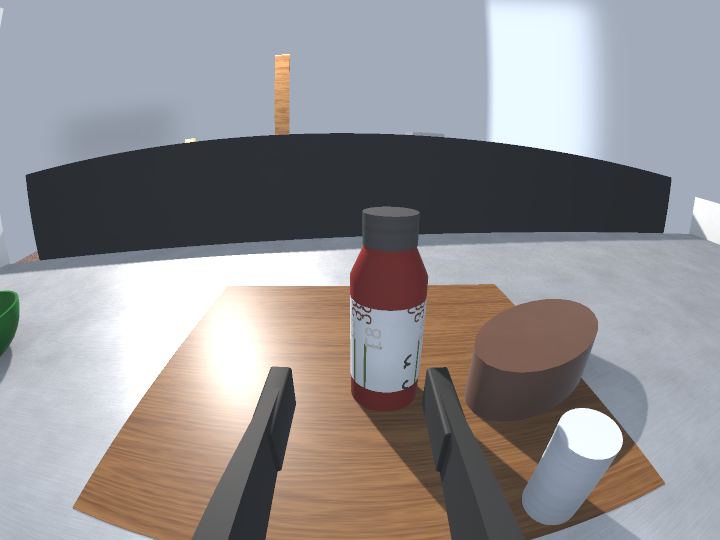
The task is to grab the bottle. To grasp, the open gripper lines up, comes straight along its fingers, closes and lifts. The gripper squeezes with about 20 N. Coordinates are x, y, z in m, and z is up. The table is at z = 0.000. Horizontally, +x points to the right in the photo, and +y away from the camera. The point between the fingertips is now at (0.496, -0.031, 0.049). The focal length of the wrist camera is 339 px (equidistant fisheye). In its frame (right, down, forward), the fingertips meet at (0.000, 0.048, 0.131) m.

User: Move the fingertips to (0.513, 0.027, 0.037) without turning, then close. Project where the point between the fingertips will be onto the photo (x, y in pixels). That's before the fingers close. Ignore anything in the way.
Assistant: (389, 338)

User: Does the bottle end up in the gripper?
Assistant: Yes

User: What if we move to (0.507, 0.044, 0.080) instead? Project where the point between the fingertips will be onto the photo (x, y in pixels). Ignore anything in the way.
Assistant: (379, 257)

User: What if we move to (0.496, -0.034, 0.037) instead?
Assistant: (358, 412)

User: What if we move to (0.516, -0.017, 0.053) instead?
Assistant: (404, 359)

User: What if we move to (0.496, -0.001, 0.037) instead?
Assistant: (359, 367)
